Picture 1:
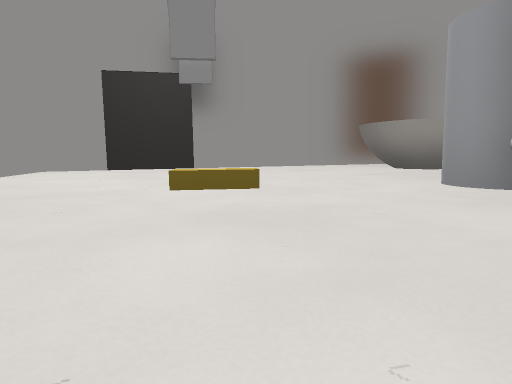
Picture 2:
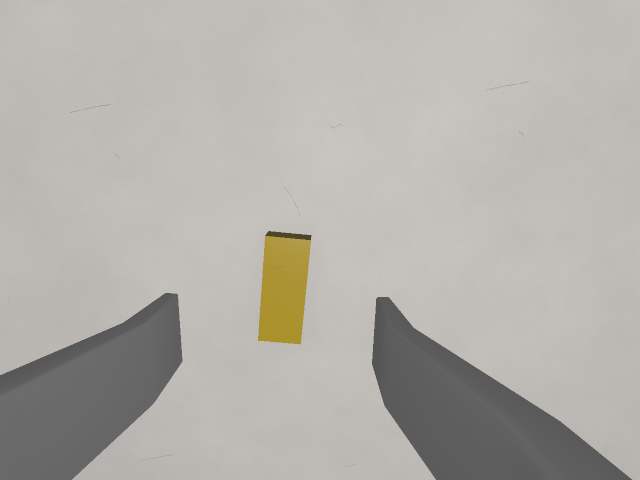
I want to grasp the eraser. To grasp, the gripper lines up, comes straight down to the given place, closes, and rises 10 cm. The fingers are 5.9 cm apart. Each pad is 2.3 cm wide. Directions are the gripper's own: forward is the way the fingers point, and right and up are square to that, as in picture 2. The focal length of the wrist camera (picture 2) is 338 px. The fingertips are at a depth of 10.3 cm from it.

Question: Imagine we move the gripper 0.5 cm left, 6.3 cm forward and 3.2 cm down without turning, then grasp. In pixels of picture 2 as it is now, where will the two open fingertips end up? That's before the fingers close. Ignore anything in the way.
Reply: [223, 328] and [339, 330]

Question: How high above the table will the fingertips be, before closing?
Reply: 0.7 cm

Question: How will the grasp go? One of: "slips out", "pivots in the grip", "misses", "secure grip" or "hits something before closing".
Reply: secure grip

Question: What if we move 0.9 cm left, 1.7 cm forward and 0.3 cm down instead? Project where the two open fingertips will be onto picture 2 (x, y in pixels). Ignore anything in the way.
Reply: [173, 312] and [340, 315]

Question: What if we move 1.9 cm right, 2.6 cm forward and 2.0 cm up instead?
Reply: [257, 246] and [417, 250]
